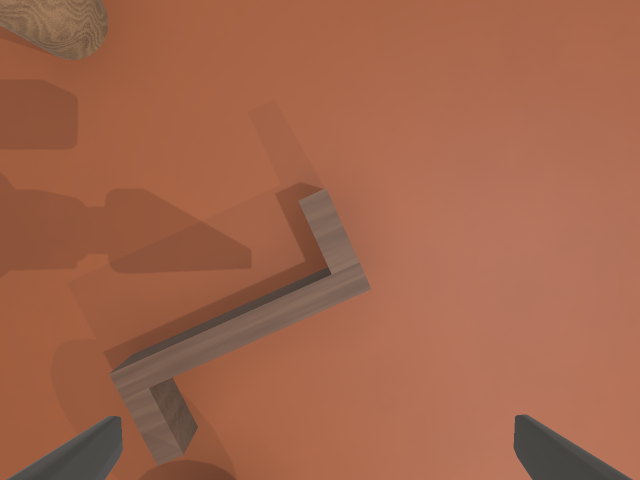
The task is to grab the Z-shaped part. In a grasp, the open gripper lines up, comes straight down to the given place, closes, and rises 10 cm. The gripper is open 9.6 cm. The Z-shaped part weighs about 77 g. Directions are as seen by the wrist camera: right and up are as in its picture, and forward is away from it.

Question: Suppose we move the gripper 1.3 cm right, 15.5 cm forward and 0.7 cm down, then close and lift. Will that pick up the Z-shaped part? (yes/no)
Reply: no
